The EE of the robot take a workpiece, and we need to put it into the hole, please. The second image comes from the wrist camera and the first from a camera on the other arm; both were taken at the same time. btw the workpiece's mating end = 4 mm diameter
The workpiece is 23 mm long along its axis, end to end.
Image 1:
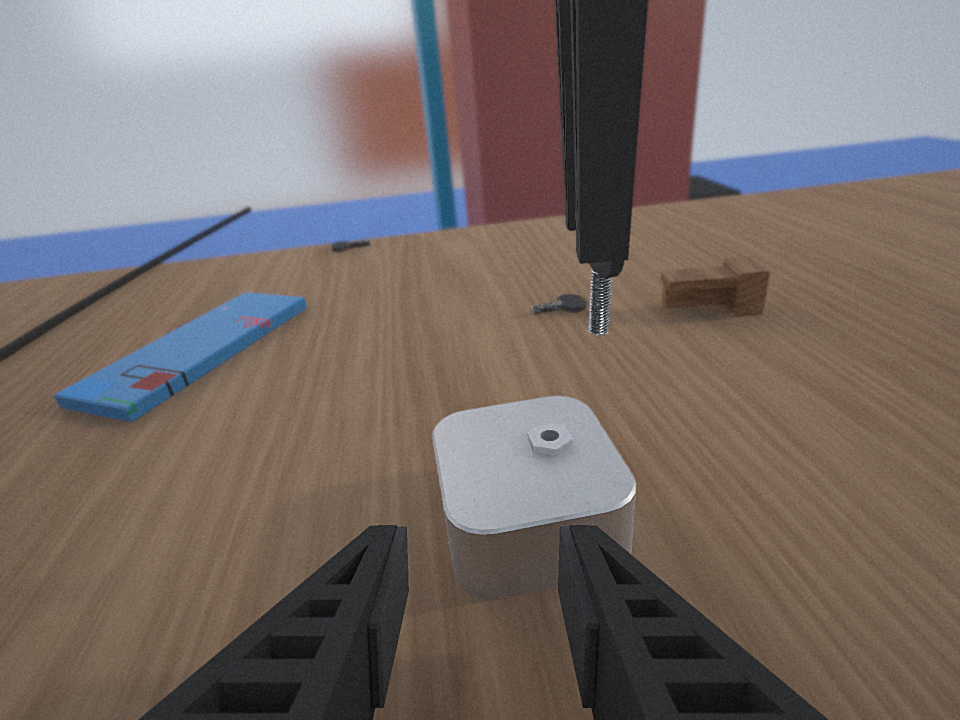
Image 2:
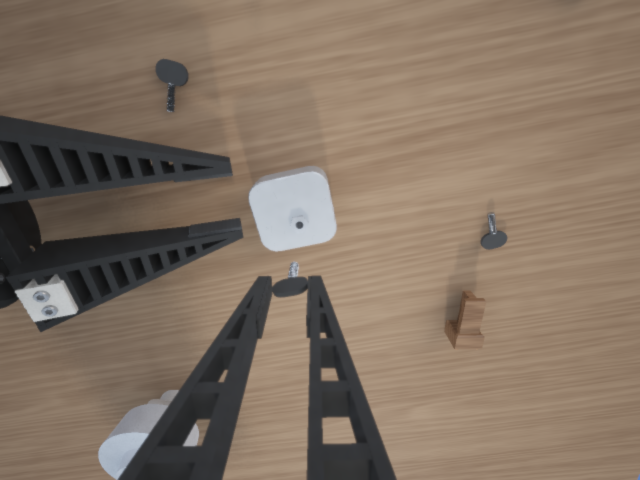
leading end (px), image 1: (598, 331)
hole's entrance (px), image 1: (549, 435)
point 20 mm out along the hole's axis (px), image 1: (547, 356)
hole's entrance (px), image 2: (299, 225)
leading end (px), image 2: (294, 265)
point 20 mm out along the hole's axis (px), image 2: (296, 240)
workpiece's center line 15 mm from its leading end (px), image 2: (291, 283)
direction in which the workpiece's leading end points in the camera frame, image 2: [0.01, -0.42, 0.91]
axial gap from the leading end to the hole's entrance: 26 mm
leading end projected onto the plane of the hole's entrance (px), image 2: (298, 242)
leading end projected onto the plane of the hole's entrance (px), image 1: (596, 436)
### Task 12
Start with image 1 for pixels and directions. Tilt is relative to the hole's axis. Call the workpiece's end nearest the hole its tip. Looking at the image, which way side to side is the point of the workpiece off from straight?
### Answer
Left
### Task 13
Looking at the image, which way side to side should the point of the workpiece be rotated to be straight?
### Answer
Right
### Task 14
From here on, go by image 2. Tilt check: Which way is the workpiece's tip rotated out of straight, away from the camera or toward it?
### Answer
The tip is rotated 2° toward the camera.
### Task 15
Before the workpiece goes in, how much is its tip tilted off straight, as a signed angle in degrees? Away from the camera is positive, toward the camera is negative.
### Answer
-2°
